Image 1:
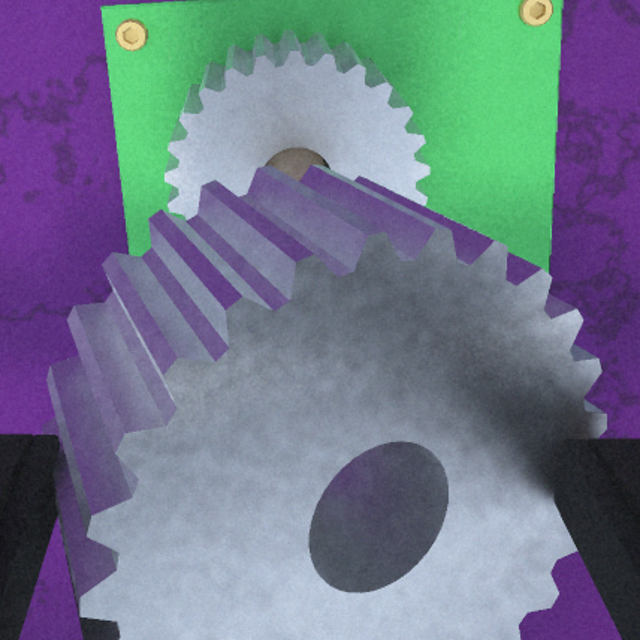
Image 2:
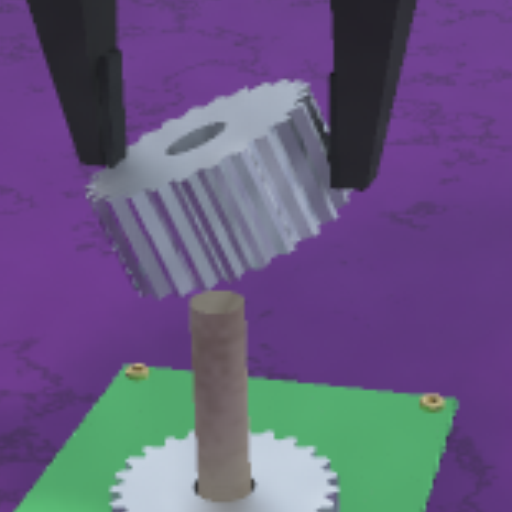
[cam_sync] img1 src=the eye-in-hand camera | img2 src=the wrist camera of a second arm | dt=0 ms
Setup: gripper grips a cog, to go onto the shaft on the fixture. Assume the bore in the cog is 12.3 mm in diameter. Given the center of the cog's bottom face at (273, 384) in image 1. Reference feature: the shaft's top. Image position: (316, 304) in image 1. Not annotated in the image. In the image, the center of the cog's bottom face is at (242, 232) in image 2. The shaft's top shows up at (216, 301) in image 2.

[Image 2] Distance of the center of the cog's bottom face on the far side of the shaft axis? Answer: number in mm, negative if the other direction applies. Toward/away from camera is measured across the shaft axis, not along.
-1.7
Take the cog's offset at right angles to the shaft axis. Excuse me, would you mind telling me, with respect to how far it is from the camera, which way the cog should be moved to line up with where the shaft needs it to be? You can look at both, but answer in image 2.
Farther from the camera
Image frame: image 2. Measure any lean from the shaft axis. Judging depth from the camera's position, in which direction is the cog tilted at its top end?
Away from the camera's position
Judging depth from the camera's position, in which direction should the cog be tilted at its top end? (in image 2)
Toward the camera's position
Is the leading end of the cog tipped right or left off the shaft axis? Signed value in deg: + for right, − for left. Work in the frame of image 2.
23
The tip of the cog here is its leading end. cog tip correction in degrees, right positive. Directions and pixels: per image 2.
-23
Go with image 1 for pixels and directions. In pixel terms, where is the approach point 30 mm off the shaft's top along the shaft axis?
(347, 503)
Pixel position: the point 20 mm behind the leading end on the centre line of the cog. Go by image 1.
(381, 517)
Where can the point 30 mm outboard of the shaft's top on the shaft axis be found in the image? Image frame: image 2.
(210, 152)
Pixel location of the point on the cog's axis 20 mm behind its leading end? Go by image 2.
(196, 138)
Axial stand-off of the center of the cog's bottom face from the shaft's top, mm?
14.6 mm
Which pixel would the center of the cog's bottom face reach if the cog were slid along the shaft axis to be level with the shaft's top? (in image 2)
(244, 304)
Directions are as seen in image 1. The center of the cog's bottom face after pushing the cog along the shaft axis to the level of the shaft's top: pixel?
(270, 306)
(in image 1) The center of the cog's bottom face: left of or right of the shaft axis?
Left
